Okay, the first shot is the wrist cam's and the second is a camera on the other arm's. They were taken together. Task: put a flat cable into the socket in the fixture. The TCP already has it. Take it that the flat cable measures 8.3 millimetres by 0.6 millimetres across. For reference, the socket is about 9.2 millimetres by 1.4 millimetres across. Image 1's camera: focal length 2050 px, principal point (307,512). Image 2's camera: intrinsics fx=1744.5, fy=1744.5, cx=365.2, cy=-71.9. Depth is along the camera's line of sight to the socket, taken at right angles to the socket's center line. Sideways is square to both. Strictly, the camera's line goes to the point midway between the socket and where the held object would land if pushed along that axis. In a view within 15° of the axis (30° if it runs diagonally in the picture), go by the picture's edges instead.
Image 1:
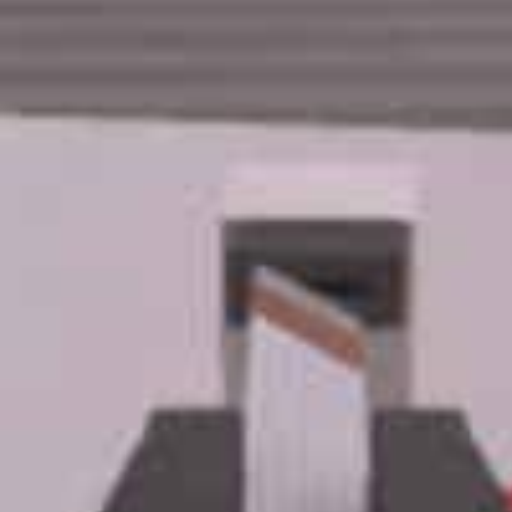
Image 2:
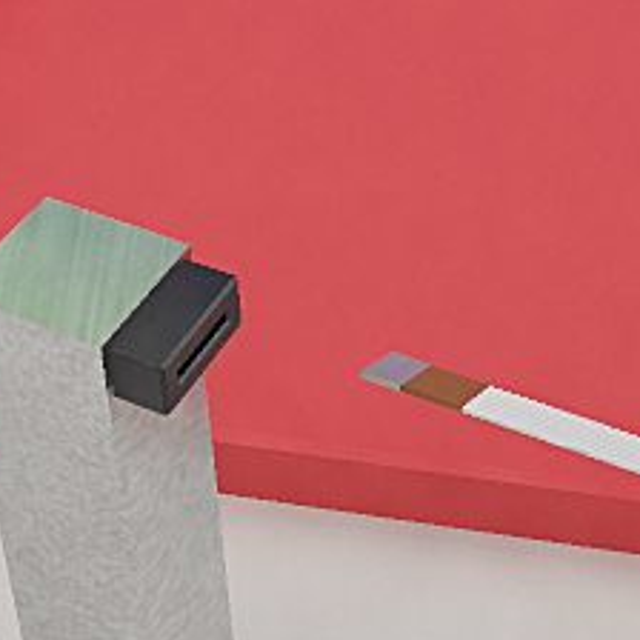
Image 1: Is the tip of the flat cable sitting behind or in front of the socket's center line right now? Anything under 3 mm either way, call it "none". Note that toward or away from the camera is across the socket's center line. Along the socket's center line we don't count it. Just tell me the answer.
in front
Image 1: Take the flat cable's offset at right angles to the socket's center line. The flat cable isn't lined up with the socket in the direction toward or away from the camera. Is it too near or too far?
Too near
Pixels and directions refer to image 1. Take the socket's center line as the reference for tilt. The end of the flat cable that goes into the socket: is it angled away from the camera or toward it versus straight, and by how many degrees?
Toward the camera, 2°
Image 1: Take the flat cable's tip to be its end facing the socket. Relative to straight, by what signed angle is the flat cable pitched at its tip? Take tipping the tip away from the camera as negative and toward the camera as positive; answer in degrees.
+2°
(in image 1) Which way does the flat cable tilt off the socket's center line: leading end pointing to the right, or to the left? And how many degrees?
2° left
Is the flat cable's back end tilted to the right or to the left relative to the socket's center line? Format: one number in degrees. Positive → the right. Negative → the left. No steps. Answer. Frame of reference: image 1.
+2
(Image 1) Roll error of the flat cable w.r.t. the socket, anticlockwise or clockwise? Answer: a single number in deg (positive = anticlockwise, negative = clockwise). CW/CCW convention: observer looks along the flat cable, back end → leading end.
-30
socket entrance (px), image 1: (314,290)
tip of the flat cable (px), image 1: (307,295)
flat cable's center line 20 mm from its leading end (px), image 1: (307,404)
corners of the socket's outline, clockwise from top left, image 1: (257,280), (371,282), (371,299), (257,298)
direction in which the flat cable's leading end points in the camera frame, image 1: [0.00, -0.43, 0.90]
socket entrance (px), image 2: (204,345)
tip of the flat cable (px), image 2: (376,363)
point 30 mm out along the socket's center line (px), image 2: (483,446)
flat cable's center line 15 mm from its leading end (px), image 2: (528,416)
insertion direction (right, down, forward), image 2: [-0.89, -0.21, 0.40]
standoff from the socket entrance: 19.0 mm
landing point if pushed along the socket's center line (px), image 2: (201,302)
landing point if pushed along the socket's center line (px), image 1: (316,222)
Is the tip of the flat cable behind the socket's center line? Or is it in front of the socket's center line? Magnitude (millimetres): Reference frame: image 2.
4.1 mm in front
